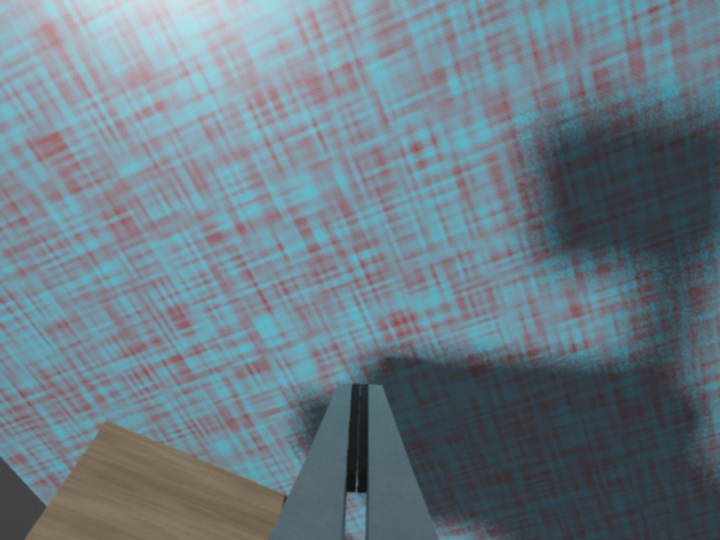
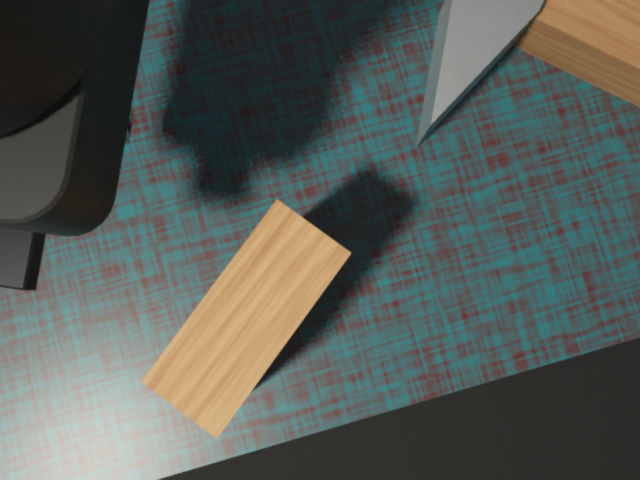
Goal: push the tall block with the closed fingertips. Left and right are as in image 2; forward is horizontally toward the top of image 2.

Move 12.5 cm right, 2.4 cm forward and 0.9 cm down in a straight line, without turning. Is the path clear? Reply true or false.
false
